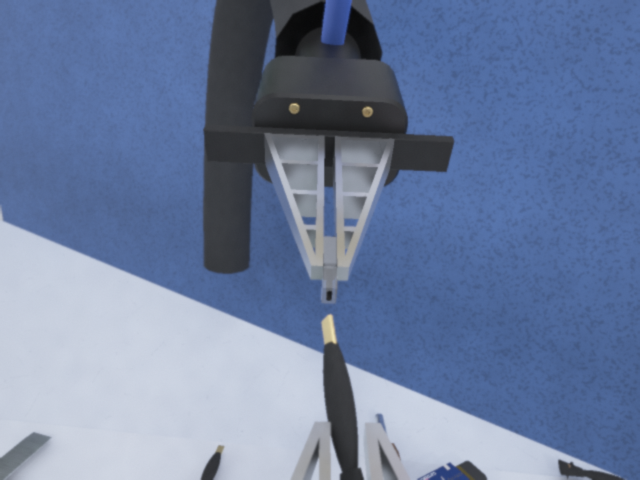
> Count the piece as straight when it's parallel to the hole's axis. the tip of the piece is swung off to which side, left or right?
left
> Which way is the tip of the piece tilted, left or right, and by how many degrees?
Left, 8 degrees
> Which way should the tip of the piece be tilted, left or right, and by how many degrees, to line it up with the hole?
Right, 8 degrees
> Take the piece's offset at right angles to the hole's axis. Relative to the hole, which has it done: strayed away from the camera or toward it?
toward
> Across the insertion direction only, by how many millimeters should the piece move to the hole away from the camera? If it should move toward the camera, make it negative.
+10 mm
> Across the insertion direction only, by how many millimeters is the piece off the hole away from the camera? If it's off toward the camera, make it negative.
-10 mm
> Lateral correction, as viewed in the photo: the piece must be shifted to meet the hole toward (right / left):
Right
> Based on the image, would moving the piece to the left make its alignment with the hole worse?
Yes
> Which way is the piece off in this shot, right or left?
It's off to the left.
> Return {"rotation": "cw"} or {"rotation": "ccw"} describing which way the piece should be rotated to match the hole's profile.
{"rotation": "ccw"}
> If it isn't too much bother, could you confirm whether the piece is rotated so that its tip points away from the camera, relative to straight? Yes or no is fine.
No
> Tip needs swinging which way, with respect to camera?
Away from the camera.
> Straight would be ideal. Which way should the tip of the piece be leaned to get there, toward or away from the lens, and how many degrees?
Away from the lens, 7°
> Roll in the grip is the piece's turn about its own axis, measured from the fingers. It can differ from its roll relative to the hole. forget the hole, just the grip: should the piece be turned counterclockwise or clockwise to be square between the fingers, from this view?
counterclockwise
